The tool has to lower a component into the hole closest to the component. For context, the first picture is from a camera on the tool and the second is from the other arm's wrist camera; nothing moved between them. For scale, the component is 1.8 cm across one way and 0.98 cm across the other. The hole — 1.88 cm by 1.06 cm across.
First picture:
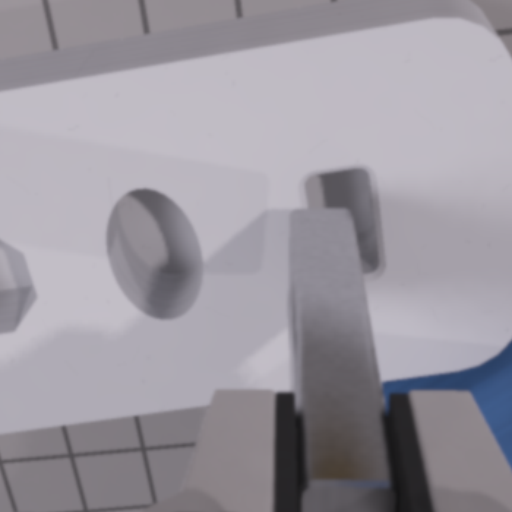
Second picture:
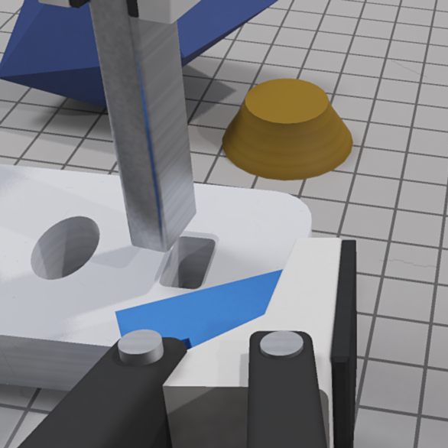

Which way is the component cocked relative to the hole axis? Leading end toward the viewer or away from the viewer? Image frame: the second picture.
Toward
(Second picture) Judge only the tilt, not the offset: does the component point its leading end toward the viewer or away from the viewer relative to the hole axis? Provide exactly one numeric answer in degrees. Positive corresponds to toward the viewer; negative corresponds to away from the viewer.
3.2
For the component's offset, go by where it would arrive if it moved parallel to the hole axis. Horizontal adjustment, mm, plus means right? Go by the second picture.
4 mm
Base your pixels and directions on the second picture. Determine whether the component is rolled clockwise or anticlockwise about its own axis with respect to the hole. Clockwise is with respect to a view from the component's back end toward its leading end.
Clockwise
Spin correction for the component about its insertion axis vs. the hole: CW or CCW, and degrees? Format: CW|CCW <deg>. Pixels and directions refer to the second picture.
CCW 9.4
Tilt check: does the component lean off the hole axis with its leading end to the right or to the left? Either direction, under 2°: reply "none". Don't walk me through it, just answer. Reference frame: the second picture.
none
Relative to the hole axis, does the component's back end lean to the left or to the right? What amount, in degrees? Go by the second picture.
Right, 1.3°
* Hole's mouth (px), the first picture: (343, 228)
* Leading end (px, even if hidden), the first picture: (319, 262)
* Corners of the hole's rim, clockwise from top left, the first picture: (302, 178), (369, 168), (381, 274), (318, 283)
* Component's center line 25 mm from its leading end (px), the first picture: (325, 334)
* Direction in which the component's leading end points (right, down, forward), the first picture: [0.01, -0.53, 0.85]
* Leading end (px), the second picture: (165, 228)
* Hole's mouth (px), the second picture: (187, 259)
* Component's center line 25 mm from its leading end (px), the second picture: (152, 139)
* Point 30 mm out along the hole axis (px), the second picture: (173, 162)
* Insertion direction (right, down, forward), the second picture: [-0.05, 0.71, 0.70]
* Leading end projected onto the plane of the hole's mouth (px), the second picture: (170, 258)
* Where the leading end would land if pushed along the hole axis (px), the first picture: (316, 234)
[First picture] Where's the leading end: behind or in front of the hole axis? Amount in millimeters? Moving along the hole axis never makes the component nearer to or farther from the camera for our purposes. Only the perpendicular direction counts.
Behind, 1 mm
